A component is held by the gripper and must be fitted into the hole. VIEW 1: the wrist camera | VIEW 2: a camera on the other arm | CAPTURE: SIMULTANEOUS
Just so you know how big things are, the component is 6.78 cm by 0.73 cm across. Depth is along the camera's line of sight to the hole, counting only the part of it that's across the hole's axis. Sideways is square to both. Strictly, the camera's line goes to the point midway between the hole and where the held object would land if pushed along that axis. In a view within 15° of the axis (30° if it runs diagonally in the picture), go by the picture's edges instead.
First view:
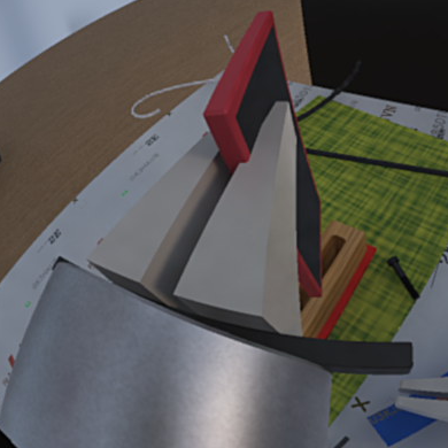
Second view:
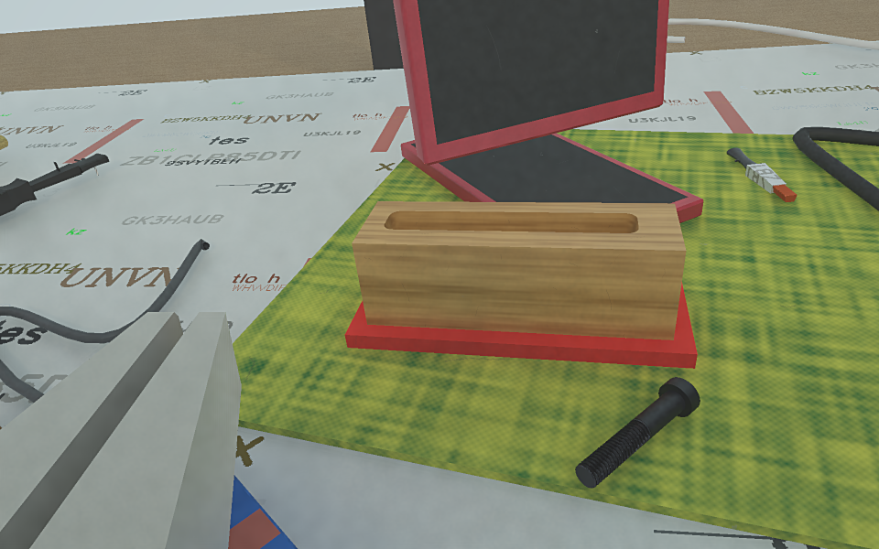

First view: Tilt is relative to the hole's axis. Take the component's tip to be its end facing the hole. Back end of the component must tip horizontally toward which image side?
Right

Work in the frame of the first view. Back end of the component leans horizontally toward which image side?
Left

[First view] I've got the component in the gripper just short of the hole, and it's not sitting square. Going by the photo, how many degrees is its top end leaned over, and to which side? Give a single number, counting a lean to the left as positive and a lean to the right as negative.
2°

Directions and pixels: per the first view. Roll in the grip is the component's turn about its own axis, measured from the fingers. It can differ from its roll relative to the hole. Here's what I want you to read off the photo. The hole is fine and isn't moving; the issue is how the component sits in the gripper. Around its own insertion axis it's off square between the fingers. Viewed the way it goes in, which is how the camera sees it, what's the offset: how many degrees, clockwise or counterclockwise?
8 degrees counterclockwise

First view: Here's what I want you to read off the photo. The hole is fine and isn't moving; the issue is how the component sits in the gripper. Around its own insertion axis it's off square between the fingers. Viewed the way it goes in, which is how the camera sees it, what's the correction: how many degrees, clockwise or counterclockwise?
8 degrees clockwise

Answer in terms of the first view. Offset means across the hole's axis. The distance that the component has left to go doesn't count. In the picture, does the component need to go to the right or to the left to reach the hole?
It needs to go to the left.

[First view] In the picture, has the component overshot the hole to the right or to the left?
It has overshot to the right.

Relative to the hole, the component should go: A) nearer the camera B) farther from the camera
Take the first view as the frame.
A

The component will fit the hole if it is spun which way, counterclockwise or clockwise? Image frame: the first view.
clockwise

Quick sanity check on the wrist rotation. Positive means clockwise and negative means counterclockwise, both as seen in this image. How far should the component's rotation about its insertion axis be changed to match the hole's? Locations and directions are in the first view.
30°

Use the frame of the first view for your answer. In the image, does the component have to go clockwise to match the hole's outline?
Yes.
